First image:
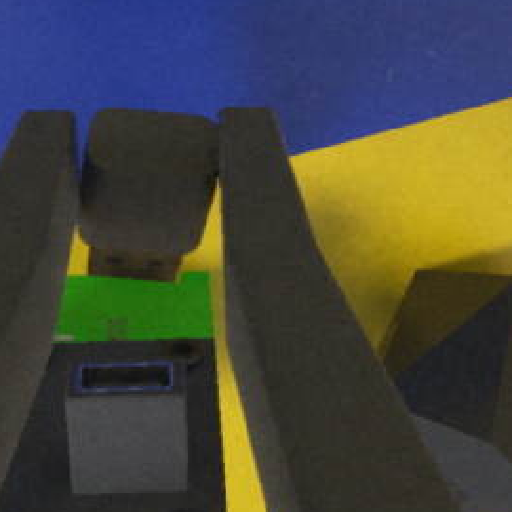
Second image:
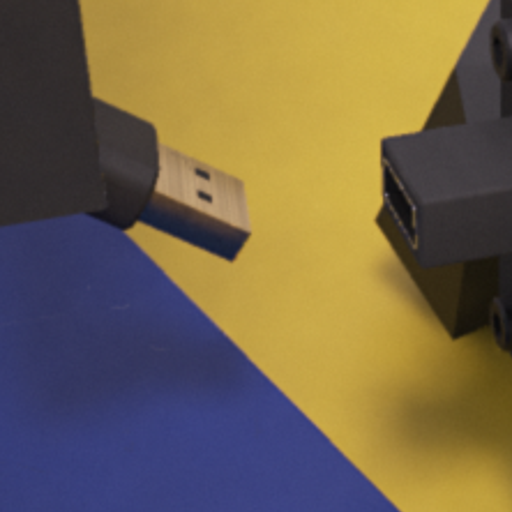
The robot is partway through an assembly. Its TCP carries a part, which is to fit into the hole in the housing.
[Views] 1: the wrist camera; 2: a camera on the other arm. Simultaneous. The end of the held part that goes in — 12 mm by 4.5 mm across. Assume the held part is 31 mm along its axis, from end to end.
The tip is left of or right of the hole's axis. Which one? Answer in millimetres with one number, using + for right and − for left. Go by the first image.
1.7
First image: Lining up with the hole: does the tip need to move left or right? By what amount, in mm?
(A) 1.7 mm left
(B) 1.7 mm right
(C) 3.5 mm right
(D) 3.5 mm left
A
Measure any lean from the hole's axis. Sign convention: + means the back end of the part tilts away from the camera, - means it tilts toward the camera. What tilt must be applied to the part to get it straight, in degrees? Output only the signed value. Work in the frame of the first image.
+33
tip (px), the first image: (132, 263)
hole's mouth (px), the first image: (125, 376)
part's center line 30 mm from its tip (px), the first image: (153, 148)
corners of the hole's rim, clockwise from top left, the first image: (82, 366), (170, 364), (170, 387), (79, 389)
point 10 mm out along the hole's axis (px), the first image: (122, 315)
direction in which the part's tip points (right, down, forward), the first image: [-0.10, 0.55, 0.83]
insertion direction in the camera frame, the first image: [0.04, 0.92, 0.39]
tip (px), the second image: (239, 221)
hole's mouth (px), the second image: (399, 202)
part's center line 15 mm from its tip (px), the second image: (117, 167)
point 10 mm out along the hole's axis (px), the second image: (313, 217)
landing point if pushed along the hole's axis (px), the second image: (395, 195)
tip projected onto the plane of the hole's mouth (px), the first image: (138, 376)
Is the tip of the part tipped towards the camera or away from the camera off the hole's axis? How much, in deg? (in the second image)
away, 11°
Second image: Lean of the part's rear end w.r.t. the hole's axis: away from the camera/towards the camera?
towards
